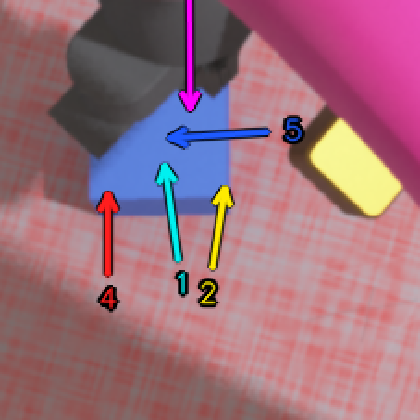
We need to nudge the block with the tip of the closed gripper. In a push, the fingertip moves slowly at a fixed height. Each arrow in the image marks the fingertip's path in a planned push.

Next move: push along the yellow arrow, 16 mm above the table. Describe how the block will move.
It slides, and turns counterclockwise by about 25° (seen from above).
